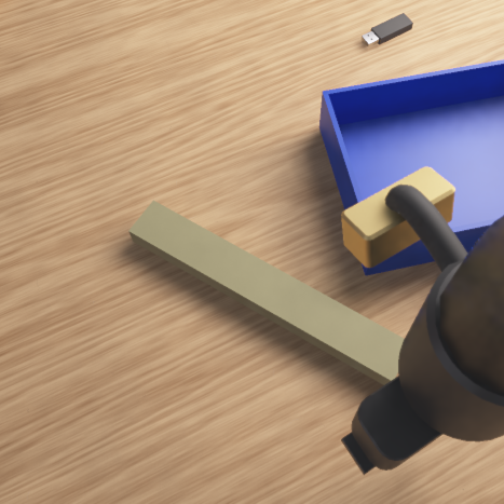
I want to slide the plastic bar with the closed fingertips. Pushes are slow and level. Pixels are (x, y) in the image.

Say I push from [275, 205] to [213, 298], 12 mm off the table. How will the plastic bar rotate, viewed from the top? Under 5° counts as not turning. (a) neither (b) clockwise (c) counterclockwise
c
